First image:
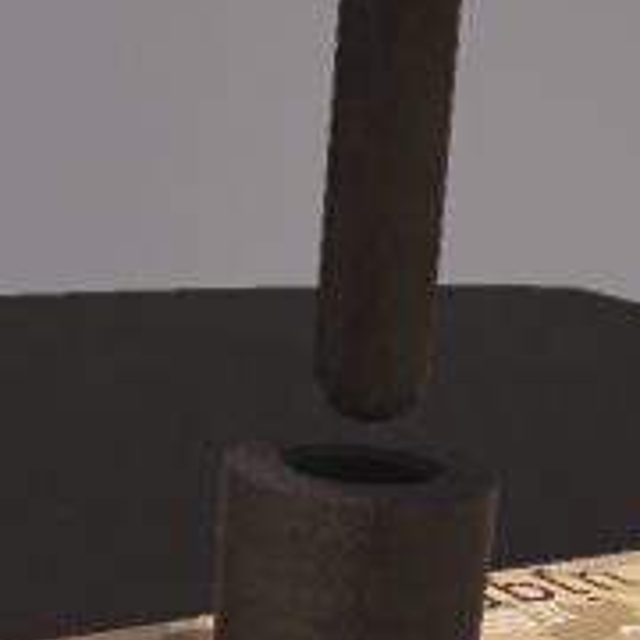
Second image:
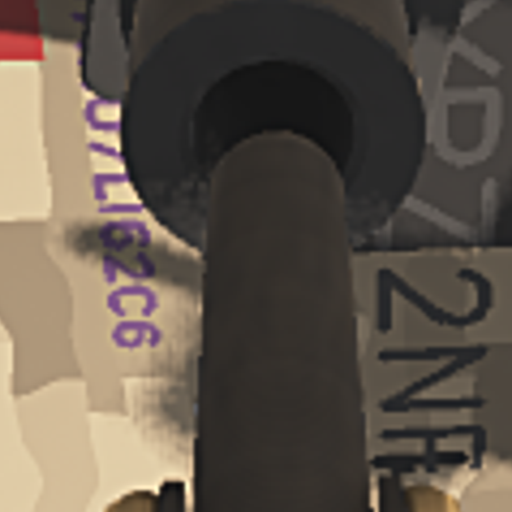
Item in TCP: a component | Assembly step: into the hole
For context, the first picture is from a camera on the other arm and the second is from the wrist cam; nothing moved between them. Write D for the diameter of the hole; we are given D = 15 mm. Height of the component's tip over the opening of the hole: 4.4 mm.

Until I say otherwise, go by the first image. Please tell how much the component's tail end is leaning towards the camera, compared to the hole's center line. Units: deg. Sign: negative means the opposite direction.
0
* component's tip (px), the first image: (366, 421)
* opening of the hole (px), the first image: (361, 463)
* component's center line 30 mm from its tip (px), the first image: (390, 122)
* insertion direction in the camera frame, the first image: [-0.07, 0.94, 0.35]
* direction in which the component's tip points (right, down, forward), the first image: [-0.07, 0.94, 0.34]
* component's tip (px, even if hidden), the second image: (275, 167)
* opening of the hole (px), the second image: (273, 141)
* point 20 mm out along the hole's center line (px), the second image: (276, 265)
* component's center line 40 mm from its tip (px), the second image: (281, 472)
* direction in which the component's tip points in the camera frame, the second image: [-0.02, -0.56, 0.83]
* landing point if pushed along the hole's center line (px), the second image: (274, 142)
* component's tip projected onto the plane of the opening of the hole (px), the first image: (362, 464)

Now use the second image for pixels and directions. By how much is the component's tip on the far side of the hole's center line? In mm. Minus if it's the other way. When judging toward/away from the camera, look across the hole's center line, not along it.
0.1
